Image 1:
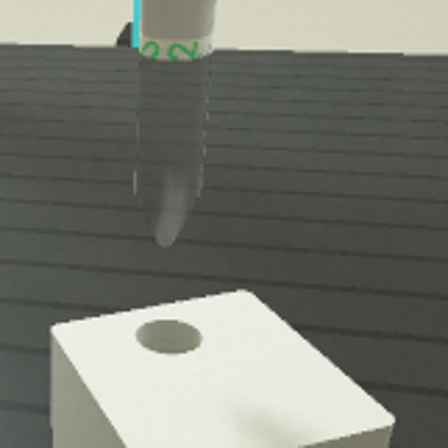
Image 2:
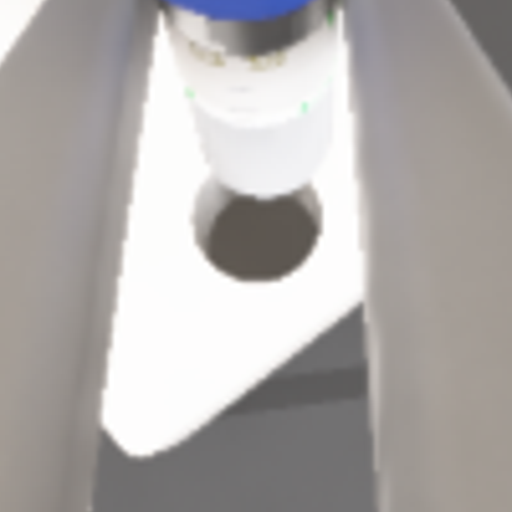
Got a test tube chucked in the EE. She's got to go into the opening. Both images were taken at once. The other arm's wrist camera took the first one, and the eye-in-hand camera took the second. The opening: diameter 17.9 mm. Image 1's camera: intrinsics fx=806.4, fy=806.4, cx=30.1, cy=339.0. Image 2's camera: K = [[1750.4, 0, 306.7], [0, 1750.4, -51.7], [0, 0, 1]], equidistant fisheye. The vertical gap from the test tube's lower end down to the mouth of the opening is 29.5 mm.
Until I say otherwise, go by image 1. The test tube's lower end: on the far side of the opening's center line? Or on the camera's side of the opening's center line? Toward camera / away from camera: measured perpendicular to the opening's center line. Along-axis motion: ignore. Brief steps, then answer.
Leading end at [164, 242], opening at [168, 336]
Gap along the axis ≈ 29.5 mm
Pushed straight in, it lands at [157, 343]
Its miss has a component of 7.8 px towards the camera
Scale that way ≈ 1.96 px/mm
Offset = 7.8 / 1.96 = 4.0 mm
Answer: Camera's side
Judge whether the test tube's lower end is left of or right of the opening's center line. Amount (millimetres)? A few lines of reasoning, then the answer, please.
Leading end at [164, 242], opening at [168, 336]
Gap along the axis ≈ 29.5 mm
Pushed straight in, it lands at [157, 343]
Its miss has a component of 10.6 px left
Scale that way ≈ 3.78 px/mm
Offset = 10.6 / 3.78 = 2.8 mm
Answer: 2.8 mm left
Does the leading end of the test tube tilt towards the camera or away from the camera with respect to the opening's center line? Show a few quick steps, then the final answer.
If it were straight, the test tube would be seen about 65° from end-on
It's seen about 61° from end-on
Its back end leans 65 - 61 = 4° towards the camera, so its leading end points away from the camera
Answer: Away
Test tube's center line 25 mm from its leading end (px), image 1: [170, 146]
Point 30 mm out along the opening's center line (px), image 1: [176, 234]
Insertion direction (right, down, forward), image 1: [0.02, 0.85, 0.53]
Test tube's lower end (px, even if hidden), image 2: [267, 155]
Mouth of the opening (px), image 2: [256, 218]
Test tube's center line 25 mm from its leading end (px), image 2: [261, 103]
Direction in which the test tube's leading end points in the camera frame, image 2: [0.00, 0.33, 0.94]
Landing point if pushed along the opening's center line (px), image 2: [271, 185]
